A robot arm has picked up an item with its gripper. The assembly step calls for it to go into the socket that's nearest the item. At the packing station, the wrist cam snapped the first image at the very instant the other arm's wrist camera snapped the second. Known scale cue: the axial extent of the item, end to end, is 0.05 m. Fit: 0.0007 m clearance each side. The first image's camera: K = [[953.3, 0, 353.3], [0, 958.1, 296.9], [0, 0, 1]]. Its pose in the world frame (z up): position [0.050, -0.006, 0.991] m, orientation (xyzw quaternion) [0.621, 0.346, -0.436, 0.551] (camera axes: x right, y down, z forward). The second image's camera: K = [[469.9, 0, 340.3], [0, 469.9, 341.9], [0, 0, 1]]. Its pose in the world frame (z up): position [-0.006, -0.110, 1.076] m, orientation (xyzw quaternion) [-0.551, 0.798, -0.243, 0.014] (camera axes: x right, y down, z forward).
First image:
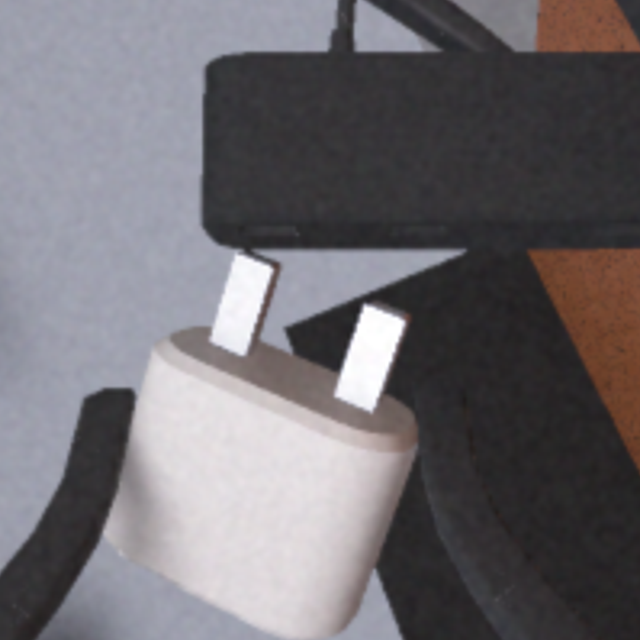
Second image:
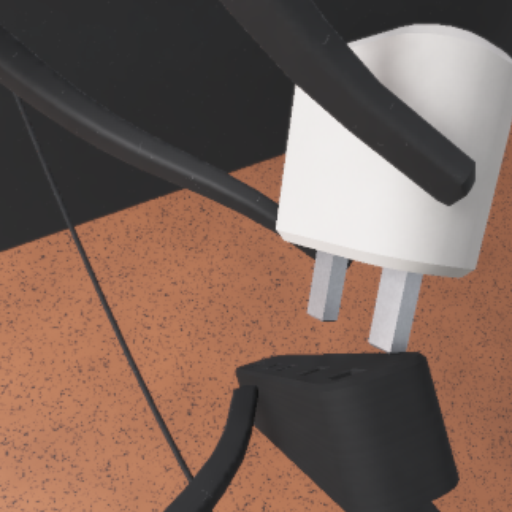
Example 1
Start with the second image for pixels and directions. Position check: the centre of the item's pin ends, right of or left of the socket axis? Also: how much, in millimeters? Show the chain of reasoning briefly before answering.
Leading end at [351, 332], socket at [326, 372]
Gap along the axis ≈ 6.5 mm
Pushed straight in, it lands at [359, 363]
Its miss has a component of 34.2 px right
Scale that way ≈ 4.84 px/mm
Offset = 34.2 / 4.84 = 7.1 mm
So: right, 7.1 mm
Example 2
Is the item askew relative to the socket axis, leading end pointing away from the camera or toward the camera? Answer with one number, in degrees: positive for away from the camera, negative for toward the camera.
12
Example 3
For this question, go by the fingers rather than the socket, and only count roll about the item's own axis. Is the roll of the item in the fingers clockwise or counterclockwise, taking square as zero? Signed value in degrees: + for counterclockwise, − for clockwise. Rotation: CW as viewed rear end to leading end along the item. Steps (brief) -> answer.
Across its leading end, its midline runs from [343, 332] to [358, 332]
Square in the fingers, that would run from [341, 331] to [360, 333]
So it's rolled about 20° counterclockwise
So: 20
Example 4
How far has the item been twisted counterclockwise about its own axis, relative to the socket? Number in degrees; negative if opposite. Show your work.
Across its leading end, its midline runs from [343, 332] to [358, 332]
Matched to the socket, that would run from [342, 332] to [360, 333]
So it's rolled about 16° counterclockwise
So: 16
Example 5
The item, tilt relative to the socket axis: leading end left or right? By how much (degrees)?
left, 25°
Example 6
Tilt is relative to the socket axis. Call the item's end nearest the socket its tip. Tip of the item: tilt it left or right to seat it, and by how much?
Right by 25°
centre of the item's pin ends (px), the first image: [323, 282]
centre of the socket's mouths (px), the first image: [342, 230]
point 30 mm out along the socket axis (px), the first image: [343, 438]
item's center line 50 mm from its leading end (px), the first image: [229, 569]
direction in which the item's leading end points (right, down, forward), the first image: [0.31, -0.93, -0.20]
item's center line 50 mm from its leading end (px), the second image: [401, 65]
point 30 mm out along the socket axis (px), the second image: [286, 231]
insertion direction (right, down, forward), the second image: [0.27, 0.96, 0.06]
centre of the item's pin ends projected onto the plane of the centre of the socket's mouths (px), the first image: [323, 240]
